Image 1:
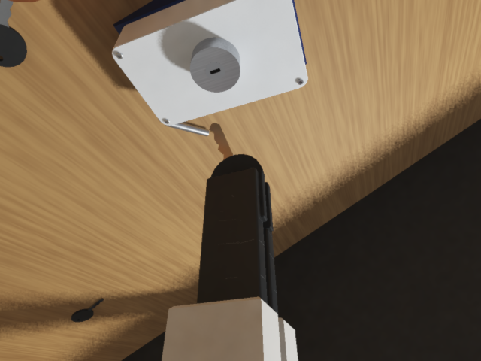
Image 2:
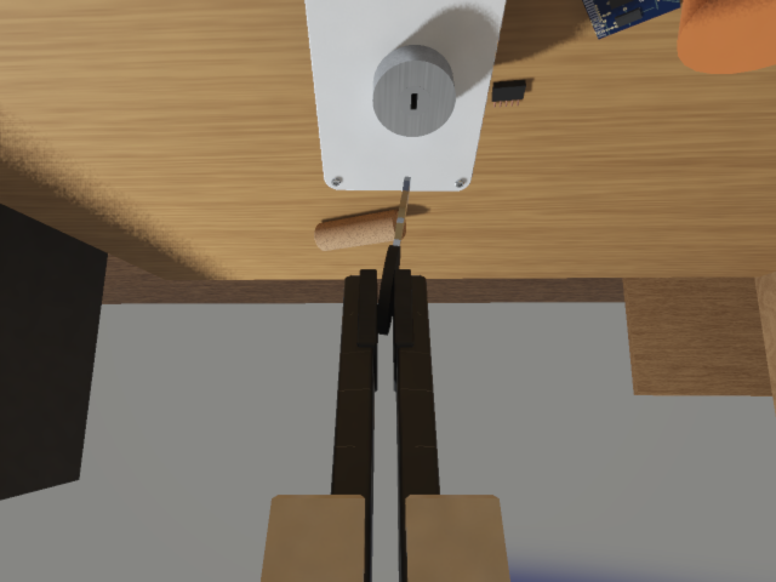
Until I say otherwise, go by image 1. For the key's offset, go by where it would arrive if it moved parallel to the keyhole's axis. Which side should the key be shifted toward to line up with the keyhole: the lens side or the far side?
the lens side

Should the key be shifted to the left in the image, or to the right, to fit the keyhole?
It should be shifted to the left.

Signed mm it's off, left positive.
-1.4 mm

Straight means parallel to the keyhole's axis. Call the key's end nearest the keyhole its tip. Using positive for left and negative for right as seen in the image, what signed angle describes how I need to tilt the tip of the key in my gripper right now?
-20°

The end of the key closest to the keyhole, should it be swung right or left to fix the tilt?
It should be swung right.

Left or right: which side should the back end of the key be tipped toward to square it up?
Left
